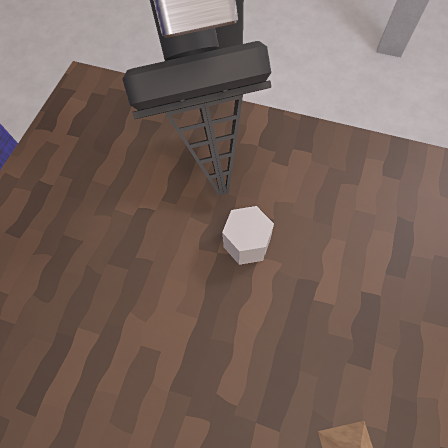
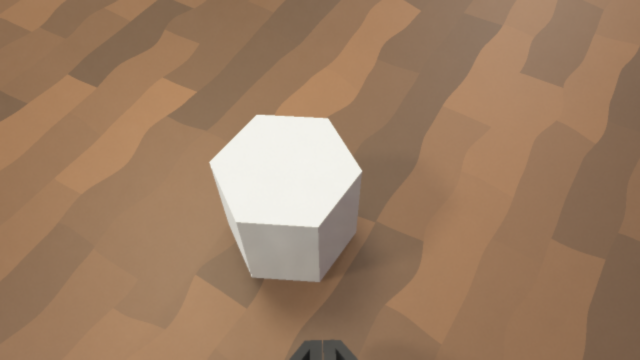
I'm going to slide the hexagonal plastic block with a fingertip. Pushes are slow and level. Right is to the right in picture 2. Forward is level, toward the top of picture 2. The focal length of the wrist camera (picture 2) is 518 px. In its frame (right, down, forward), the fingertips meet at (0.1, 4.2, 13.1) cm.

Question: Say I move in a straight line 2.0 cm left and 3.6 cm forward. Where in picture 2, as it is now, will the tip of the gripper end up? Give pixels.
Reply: (253, 223)

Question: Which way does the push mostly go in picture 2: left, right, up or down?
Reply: up

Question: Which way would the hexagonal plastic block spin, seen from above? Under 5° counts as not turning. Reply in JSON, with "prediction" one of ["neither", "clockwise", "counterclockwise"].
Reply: {"prediction": "clockwise"}
